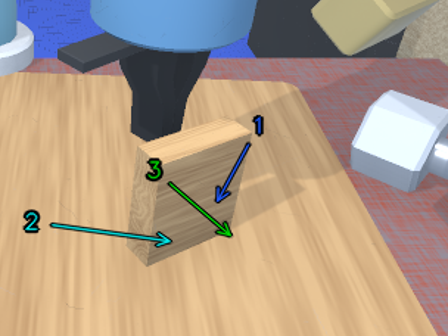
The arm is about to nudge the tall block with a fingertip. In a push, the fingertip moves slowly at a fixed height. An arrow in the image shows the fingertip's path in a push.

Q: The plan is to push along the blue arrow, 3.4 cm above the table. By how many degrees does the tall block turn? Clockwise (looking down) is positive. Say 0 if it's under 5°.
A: 21
